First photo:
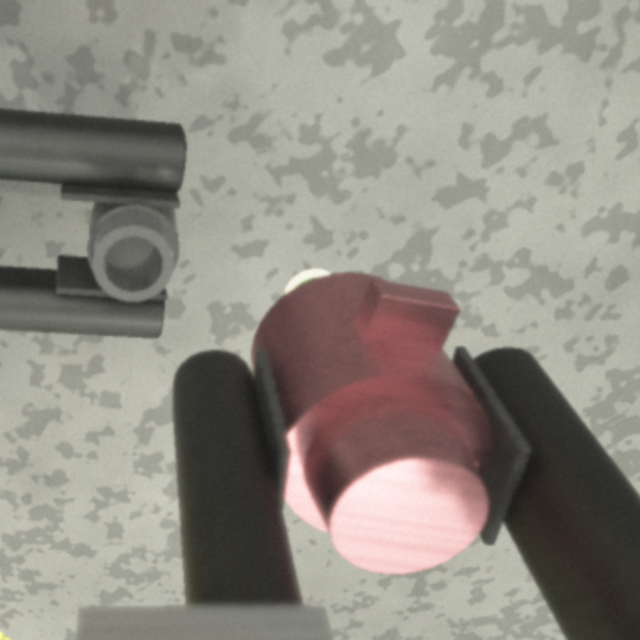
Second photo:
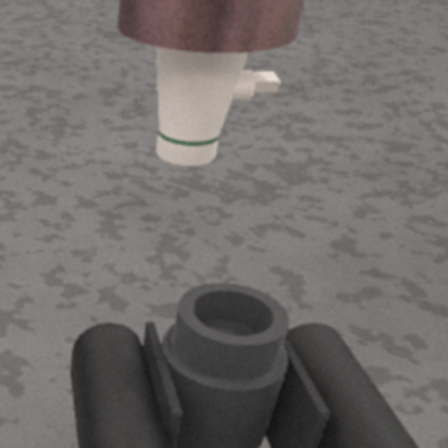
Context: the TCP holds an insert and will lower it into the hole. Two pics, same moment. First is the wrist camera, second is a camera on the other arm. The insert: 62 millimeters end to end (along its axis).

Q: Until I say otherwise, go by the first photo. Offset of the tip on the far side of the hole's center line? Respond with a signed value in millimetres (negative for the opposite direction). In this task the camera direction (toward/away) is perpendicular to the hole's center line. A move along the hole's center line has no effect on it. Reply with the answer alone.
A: 9.7

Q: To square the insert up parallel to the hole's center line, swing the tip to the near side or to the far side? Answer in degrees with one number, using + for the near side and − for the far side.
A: 0

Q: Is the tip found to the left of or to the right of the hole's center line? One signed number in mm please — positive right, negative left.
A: 32.6

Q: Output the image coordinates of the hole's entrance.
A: [133, 264]

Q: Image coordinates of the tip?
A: [311, 293]

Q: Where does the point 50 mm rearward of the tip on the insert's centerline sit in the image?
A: [381, 456]

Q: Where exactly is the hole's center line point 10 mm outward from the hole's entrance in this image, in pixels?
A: [133, 286]

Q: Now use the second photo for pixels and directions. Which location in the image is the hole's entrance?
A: [232, 312]

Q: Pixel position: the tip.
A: [185, 154]

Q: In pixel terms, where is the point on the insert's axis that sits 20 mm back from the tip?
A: [204, 36]

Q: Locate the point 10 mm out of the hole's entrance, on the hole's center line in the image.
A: [246, 255]

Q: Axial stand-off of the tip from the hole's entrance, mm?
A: 11.0 mm

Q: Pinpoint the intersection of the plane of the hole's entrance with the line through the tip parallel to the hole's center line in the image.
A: [176, 209]

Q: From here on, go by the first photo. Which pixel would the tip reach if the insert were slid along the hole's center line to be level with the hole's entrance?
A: [301, 269]
